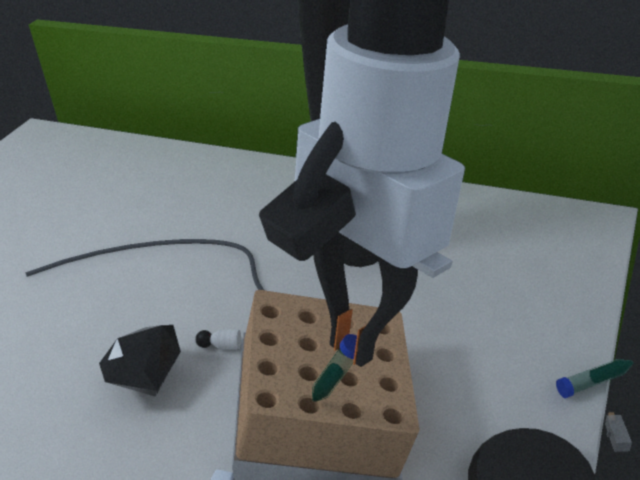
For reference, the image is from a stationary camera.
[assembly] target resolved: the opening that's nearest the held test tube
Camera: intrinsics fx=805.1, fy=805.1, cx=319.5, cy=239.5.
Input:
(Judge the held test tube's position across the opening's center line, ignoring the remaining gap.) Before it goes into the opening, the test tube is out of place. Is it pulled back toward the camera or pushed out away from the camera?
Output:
Pushed out
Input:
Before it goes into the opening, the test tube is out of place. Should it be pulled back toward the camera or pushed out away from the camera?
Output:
Pulled back
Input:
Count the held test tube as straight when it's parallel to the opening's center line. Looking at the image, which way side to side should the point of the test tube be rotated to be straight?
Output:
Right
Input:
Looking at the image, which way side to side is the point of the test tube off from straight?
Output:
Left
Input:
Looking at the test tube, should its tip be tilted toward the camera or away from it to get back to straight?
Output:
toward
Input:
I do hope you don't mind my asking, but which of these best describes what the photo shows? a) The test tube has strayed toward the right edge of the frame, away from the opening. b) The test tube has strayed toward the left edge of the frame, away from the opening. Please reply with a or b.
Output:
a
